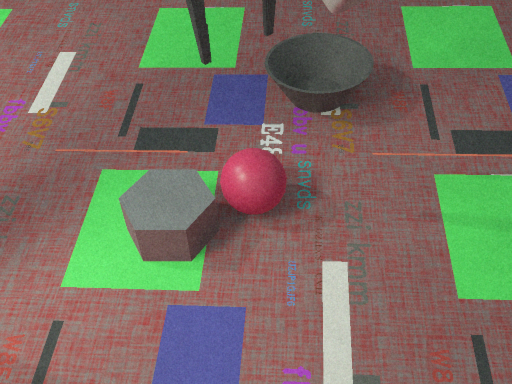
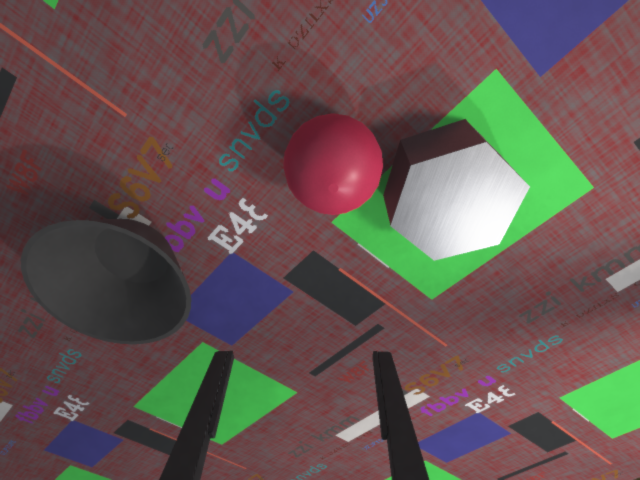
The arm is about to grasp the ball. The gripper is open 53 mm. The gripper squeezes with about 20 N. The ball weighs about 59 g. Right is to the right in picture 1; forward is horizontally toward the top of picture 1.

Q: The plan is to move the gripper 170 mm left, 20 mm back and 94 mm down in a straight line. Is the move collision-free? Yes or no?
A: Yes
